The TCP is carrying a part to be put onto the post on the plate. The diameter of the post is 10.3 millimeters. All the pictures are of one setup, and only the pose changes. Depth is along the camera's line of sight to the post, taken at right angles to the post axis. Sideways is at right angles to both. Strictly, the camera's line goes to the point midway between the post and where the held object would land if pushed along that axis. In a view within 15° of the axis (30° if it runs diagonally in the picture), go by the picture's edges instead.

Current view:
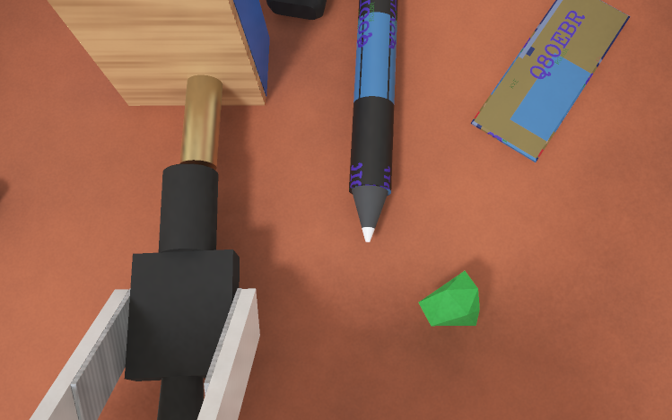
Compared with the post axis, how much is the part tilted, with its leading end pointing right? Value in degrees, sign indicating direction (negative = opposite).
-2
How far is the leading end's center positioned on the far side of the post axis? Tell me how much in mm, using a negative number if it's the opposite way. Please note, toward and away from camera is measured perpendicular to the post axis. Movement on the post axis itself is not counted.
-0.9
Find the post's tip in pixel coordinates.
[198, 166]
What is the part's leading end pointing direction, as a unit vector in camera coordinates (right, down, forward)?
[-0.05, -0.95, 0.31]

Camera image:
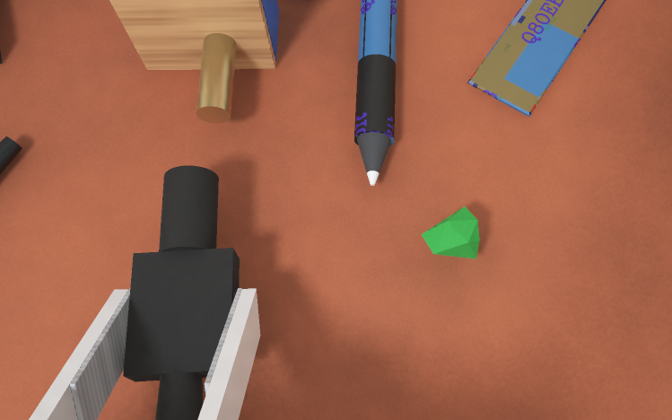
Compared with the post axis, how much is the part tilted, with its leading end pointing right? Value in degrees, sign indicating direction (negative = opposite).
-3
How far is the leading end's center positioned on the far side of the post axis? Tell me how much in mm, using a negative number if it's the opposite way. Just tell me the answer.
-2.8
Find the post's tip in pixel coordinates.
[213, 115]
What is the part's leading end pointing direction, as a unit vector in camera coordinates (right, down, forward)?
[-0.06, -0.92, 0.39]

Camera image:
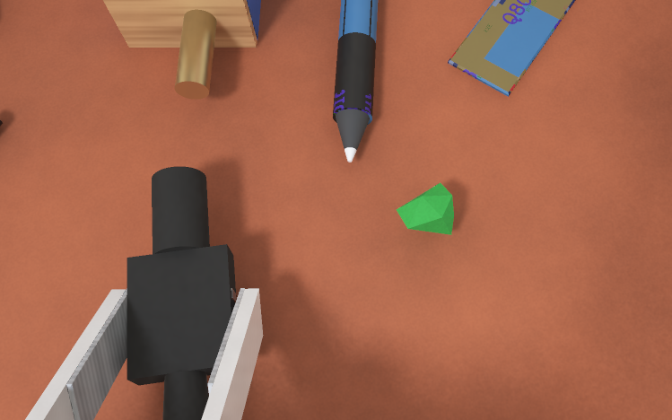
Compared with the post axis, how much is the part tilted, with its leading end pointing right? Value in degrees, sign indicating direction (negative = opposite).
-7
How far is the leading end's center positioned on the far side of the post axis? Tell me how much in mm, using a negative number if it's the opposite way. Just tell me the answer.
-1.6
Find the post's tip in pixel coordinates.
[192, 90]
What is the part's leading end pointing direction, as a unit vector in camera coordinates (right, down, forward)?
[-0.15, -0.91, 0.39]

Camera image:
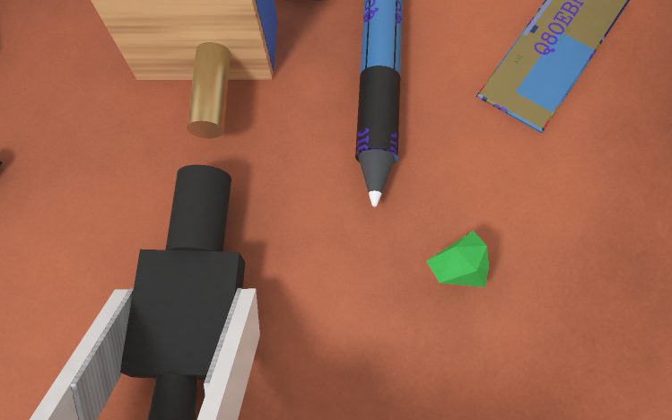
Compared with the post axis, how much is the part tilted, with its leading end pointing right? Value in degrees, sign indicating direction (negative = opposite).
2
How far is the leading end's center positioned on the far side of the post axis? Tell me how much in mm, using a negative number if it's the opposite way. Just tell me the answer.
5.0
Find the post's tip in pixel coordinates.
[205, 129]
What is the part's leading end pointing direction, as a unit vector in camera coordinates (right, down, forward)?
[0.03, -0.93, 0.36]

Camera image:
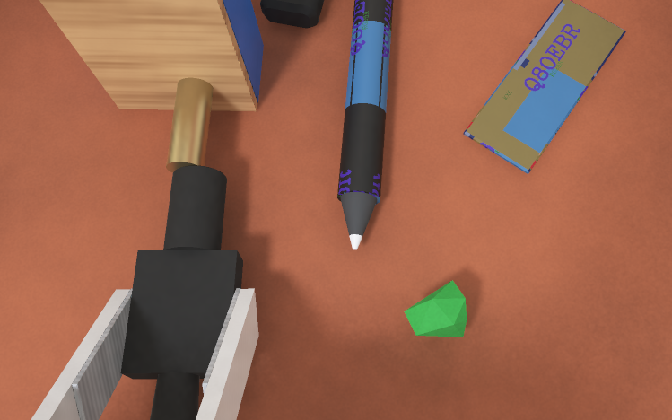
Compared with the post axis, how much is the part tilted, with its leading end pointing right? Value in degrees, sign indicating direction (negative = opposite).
-1
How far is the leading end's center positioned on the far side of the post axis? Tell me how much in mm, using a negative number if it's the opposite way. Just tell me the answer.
2.9
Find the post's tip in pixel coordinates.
[184, 169]
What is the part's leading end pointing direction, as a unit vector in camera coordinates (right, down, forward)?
[-0.01, -0.92, 0.39]

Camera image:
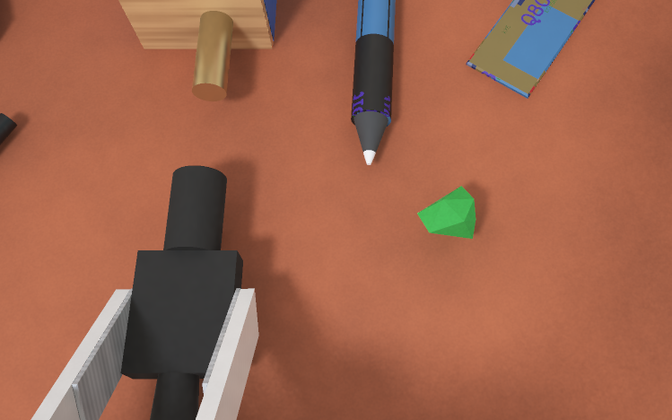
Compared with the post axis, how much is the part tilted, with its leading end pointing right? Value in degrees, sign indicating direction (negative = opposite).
0
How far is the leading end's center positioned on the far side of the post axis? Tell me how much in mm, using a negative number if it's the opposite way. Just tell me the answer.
0.0
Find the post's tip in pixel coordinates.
[209, 92]
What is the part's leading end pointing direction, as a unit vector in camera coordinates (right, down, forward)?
[-0.01, -0.92, 0.39]

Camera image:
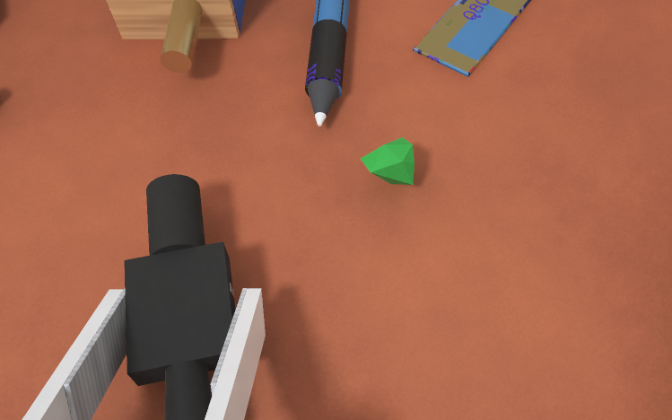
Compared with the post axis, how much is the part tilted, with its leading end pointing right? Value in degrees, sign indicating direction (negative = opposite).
-11
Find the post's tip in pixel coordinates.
[175, 62]
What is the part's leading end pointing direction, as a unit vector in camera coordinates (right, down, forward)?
[-0.22, -0.82, 0.53]

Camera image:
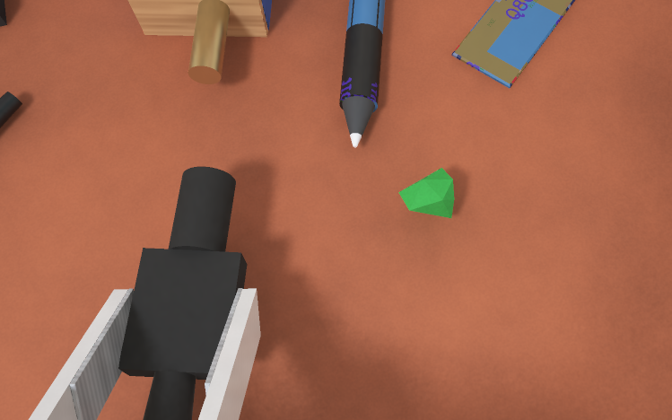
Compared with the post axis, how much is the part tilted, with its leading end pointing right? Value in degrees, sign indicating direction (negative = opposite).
2
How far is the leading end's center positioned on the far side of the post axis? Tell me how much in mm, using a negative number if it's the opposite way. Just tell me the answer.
-7.4
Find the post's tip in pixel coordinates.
[204, 75]
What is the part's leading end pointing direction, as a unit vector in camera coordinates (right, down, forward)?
[0.05, -0.91, 0.42]
